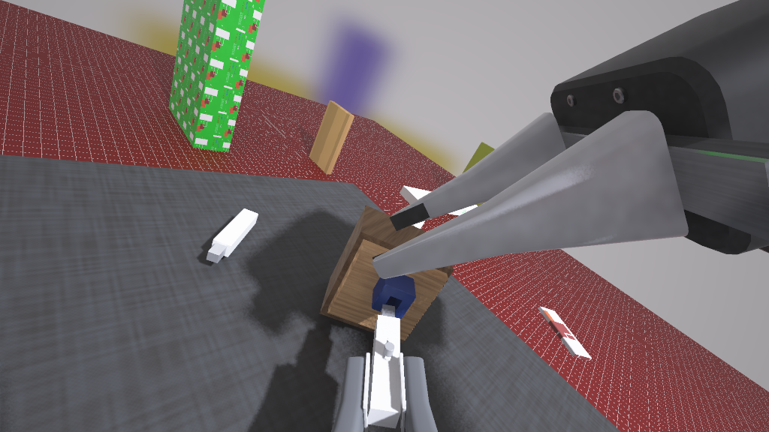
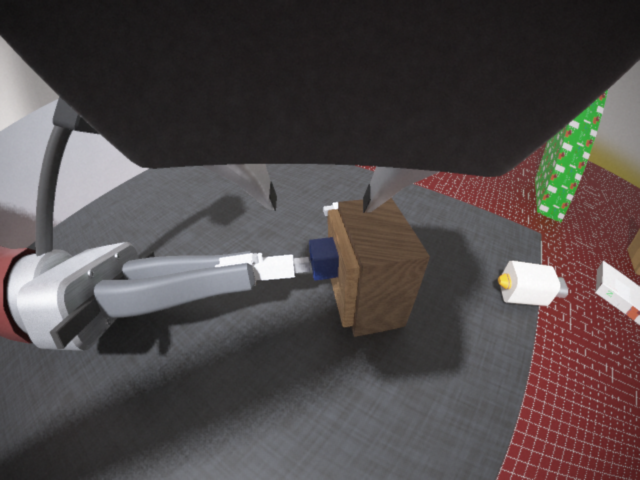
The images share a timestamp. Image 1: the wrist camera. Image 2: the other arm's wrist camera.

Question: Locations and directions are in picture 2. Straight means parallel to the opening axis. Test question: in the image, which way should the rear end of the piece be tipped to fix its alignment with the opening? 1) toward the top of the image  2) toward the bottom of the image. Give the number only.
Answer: 2
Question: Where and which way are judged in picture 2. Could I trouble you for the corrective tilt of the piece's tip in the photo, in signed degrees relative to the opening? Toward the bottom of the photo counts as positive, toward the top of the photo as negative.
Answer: -2°
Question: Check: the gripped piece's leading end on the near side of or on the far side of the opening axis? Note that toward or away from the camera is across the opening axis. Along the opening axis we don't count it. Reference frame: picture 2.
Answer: Far side
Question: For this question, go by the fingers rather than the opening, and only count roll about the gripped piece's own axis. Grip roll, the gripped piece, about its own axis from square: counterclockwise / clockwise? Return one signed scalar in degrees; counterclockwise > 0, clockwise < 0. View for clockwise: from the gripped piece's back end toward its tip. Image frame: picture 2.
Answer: -11
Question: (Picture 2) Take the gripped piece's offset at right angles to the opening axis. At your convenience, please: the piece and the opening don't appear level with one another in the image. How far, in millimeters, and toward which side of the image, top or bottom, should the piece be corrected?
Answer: Toward the top, 2.0 mm
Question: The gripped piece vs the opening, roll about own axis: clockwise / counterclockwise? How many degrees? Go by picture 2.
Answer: 15° counterclockwise
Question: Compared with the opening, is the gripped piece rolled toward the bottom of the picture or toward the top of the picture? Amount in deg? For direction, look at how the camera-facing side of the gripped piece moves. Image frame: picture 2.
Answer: 15° up
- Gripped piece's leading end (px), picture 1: (387, 309)
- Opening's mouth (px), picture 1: (393, 302)
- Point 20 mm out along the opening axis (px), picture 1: (394, 335)
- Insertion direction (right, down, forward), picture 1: [0.02, -0.43, 0.90]
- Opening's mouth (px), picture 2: (311, 260)
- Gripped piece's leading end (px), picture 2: (309, 264)
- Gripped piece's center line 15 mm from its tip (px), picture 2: (282, 266)
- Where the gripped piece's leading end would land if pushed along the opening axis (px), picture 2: (311, 263)
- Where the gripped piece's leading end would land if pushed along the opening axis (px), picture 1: (387, 307)
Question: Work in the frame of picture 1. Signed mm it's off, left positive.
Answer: 2.9 mm
